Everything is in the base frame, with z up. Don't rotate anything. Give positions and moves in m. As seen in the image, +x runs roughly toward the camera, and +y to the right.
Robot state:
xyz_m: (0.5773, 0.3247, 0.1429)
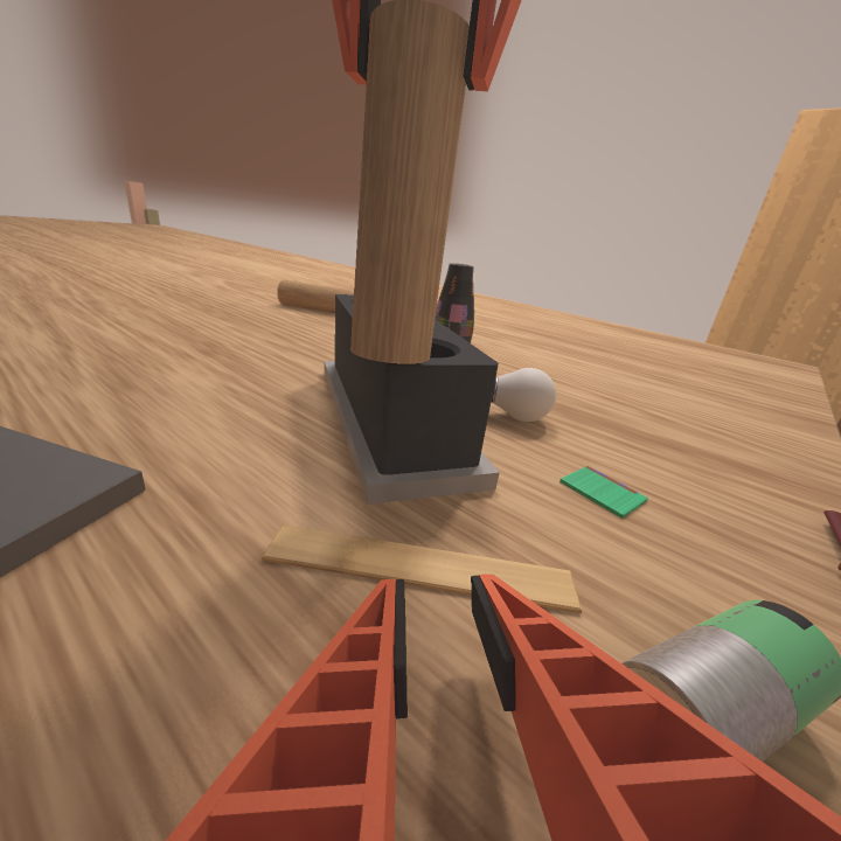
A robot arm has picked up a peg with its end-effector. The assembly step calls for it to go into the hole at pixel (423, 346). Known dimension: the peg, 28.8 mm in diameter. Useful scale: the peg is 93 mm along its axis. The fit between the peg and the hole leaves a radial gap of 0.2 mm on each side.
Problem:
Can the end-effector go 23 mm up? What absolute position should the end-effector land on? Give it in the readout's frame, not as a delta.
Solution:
(0.5773, 0.3247, 0.1659)
